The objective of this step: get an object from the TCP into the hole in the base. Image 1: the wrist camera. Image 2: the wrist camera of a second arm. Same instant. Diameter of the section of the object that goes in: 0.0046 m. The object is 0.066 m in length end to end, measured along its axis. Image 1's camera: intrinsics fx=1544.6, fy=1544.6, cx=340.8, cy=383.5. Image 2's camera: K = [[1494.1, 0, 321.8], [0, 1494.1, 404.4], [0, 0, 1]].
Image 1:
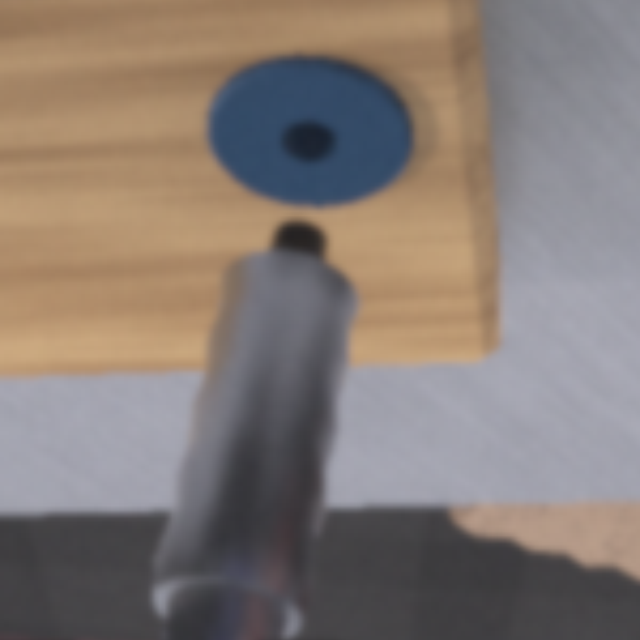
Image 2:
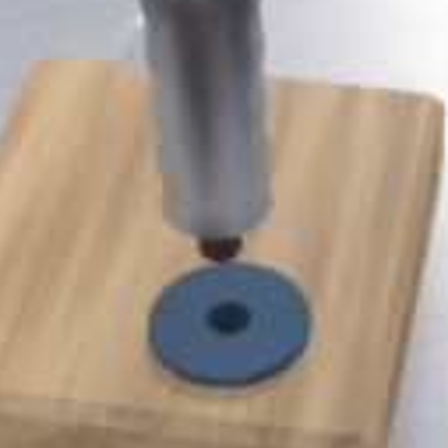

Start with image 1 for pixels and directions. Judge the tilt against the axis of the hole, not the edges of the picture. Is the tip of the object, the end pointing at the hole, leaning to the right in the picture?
Yes

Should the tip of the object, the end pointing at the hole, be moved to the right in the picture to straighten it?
No
